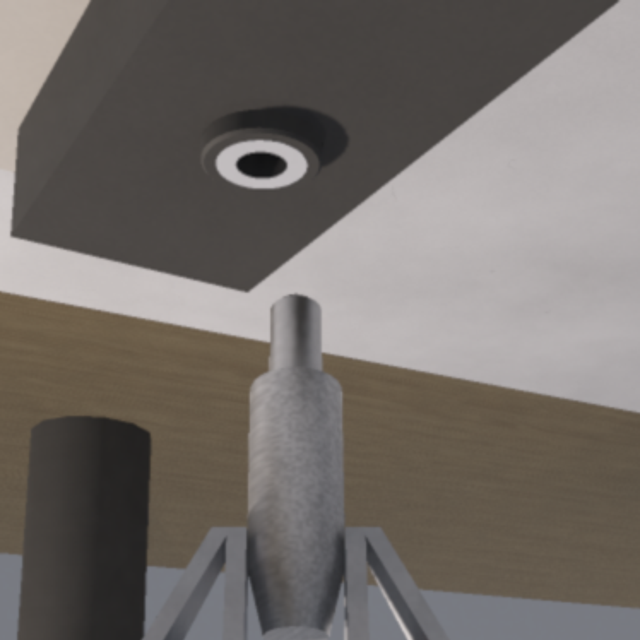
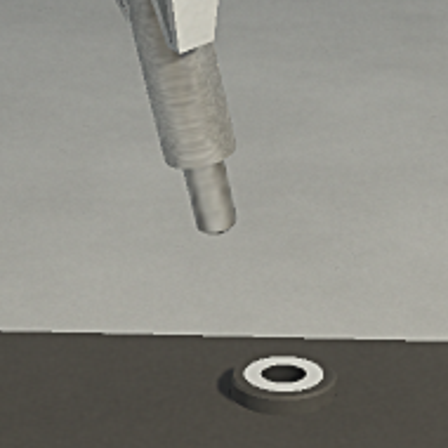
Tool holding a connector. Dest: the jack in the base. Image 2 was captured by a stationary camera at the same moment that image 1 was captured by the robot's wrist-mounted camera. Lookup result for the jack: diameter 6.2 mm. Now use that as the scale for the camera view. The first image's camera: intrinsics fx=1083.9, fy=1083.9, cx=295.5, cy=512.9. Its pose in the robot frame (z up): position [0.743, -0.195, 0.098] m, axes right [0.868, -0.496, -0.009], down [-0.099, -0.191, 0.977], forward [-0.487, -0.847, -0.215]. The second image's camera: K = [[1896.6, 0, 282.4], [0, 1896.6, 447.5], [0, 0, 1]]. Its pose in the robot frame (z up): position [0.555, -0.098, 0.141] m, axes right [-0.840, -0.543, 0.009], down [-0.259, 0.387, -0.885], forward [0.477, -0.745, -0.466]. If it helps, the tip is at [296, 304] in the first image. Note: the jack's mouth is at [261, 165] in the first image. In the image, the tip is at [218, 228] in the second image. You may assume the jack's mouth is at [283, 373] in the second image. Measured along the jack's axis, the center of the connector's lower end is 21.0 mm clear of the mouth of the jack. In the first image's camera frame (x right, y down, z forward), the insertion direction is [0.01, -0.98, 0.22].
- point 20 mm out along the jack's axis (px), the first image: [258, 322]
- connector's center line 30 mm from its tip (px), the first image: [296, 561]
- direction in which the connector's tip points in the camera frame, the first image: [0.00, -0.91, 0.42]
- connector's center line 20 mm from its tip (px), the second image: [185, 87]
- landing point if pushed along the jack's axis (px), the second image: [219, 372]
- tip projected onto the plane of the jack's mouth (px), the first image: [297, 129]

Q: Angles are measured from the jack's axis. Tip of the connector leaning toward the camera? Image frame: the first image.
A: No

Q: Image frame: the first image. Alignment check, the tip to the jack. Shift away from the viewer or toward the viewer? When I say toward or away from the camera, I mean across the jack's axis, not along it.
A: away

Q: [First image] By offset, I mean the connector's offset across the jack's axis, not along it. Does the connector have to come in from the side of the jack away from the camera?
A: No

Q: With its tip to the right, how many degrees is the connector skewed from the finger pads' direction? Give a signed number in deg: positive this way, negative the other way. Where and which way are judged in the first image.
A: 0

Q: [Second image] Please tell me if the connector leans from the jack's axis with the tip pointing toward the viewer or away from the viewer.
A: away

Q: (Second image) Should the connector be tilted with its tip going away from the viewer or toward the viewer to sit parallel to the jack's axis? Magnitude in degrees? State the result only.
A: toward, 5°

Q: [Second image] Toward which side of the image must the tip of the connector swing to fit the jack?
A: Left
